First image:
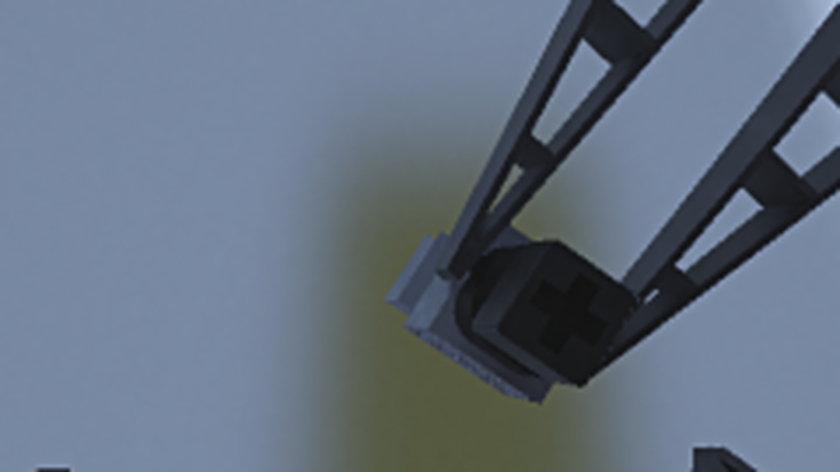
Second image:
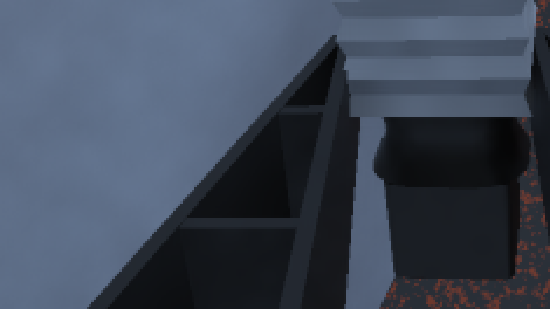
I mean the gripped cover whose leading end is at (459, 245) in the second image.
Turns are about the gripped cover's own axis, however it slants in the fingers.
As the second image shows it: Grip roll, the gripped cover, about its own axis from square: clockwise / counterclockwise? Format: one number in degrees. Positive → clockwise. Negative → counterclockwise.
7

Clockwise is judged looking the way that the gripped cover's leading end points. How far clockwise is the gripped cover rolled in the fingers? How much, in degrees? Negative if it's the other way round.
7

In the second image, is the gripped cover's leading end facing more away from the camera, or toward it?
Away

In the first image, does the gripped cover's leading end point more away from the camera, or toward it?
Toward

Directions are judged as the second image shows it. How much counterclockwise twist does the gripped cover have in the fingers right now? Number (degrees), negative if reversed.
-7

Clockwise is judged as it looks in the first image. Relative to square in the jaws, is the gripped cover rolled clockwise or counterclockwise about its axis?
Counterclockwise
